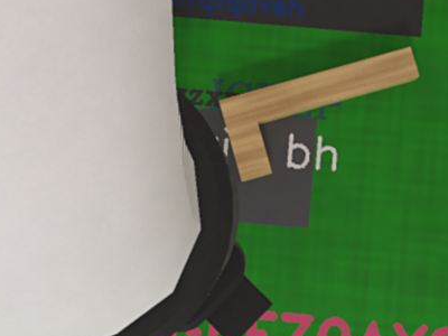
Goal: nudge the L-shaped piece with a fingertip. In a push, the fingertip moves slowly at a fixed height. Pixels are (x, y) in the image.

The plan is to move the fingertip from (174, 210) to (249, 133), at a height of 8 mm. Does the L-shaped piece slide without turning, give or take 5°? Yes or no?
Yes
